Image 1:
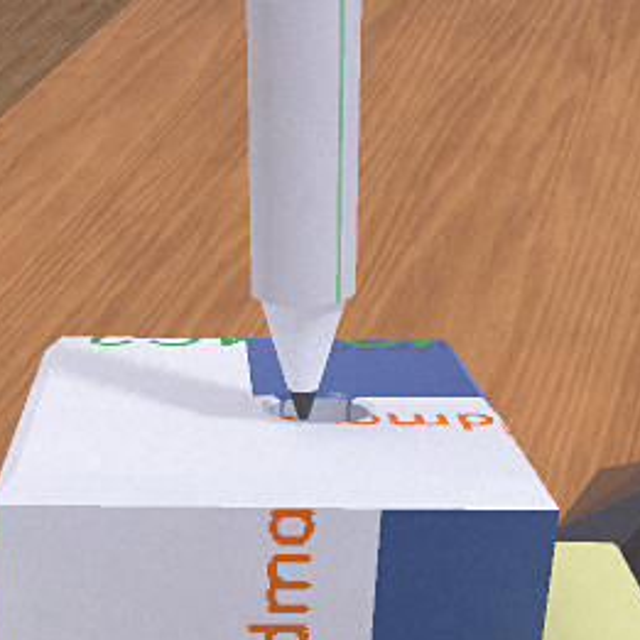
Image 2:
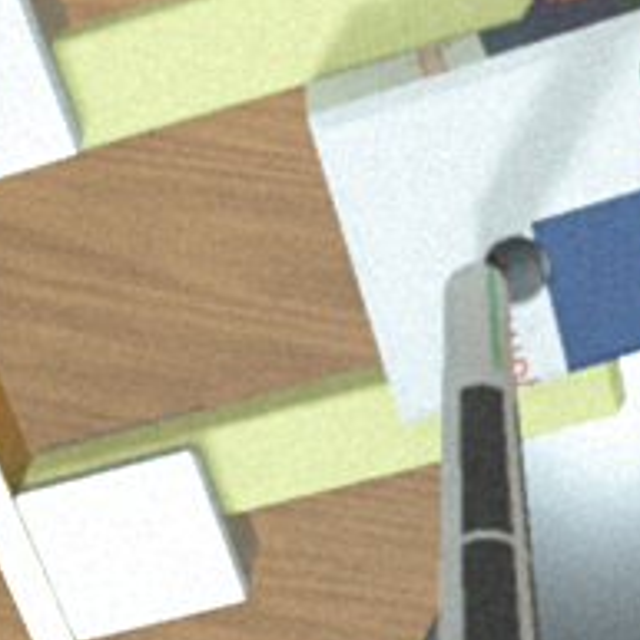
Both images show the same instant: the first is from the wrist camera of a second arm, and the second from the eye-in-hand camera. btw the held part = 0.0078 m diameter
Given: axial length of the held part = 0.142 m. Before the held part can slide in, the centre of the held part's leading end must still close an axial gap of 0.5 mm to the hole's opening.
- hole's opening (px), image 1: (318, 406)
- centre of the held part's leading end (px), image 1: (303, 418)
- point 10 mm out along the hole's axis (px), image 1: (325, 282)
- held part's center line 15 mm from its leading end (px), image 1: (303, 223)
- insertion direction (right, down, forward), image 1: [0.00, 0.90, 0.44]
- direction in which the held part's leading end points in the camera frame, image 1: [0.05, 0.87, 0.50]
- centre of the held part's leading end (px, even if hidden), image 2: (474, 271)
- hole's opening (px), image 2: (516, 271)
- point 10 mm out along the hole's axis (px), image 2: (525, 297)
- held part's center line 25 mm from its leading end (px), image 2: (477, 334)
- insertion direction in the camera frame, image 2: [-0.04, -0.55, 0.84]
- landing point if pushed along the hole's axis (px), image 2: (474, 270)
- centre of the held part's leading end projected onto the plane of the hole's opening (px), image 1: (302, 424)

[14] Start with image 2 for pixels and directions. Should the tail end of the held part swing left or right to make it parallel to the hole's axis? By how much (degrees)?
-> 3° right

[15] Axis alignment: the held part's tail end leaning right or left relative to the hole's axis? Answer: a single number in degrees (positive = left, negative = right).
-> +3

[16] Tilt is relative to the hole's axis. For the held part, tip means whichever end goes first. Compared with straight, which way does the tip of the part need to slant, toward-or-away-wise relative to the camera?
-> Toward the camera

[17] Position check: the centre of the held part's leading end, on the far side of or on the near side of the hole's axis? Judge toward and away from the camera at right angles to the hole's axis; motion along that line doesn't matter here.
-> near side

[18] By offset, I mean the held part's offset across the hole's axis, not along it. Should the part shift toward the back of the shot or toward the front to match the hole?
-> Toward the back
